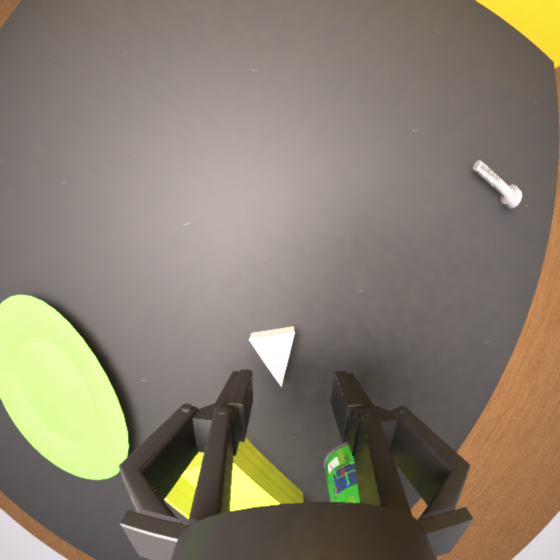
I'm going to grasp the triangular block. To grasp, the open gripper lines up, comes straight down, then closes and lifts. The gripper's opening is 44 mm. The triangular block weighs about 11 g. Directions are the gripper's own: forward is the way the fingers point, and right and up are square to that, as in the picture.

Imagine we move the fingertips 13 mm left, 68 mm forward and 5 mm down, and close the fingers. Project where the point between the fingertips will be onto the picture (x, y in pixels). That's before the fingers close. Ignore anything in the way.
(273, 352)

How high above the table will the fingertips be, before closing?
10 mm

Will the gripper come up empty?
No.
